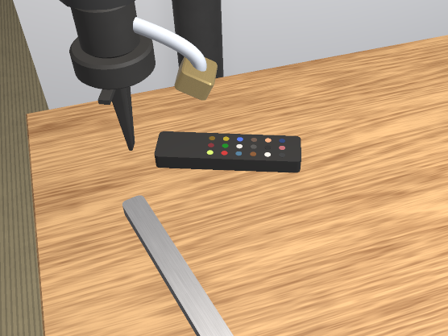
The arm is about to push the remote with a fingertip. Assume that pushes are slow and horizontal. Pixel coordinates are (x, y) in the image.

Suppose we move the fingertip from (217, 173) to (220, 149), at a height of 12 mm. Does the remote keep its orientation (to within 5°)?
No
